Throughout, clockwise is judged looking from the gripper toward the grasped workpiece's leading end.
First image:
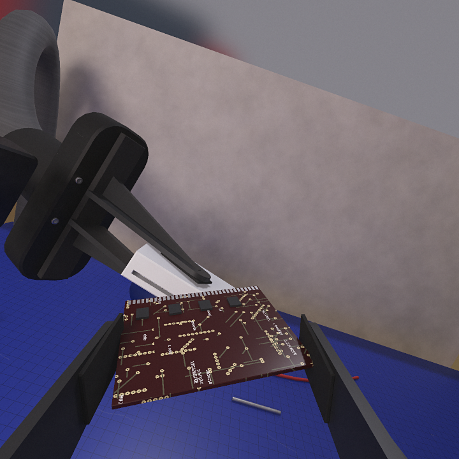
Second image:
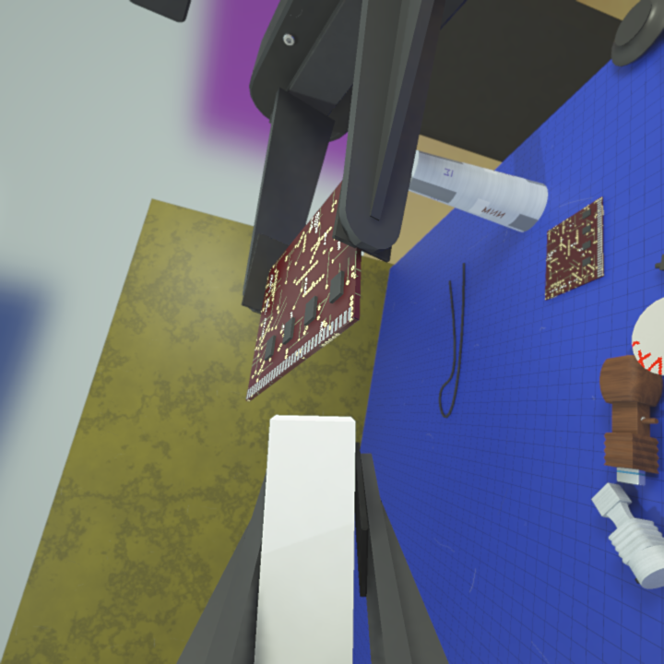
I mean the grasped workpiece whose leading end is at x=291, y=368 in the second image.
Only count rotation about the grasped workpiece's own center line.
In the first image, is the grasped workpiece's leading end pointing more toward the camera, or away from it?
away
